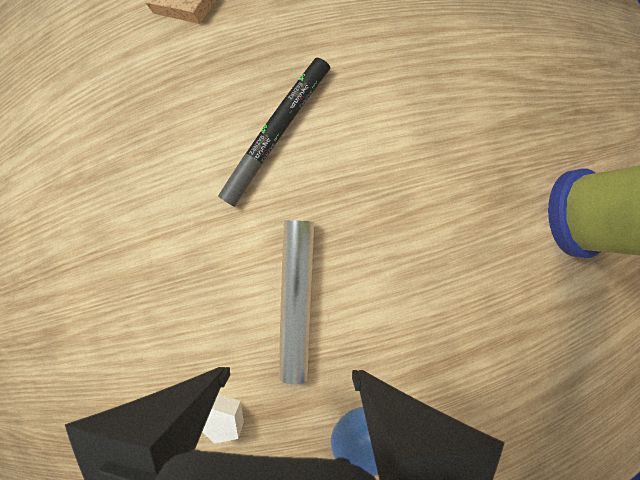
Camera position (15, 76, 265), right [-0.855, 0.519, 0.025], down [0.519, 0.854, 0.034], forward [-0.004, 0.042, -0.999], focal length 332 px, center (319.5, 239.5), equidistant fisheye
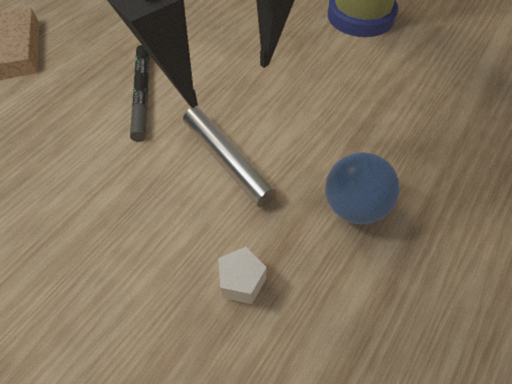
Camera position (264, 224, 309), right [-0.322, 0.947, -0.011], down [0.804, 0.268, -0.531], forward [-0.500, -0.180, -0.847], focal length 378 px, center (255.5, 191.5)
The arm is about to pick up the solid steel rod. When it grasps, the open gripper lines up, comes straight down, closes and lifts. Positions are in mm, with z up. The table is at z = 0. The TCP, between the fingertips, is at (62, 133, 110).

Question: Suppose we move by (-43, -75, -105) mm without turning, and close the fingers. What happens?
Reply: The fingers miss it, and close on air.

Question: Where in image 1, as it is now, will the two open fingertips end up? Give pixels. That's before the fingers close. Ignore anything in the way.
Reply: (256, 211) and (335, 211)

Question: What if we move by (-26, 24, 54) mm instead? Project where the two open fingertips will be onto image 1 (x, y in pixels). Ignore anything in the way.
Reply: (292, 450) and (454, 439)

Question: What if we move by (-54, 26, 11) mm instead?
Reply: (350, 370) and (470, 362)

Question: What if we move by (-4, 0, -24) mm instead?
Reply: (245, 351) and (353, 352)

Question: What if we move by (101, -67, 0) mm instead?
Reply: (52, 339) and (130, 354)

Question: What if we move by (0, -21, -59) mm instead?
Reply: (233, 310) and (326, 312)

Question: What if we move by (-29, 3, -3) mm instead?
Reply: (281, 348) and (403, 346)

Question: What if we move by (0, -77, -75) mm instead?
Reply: (198, 237) and (282, 238)

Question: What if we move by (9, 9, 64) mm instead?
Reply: (187, 468) and (362, 477)
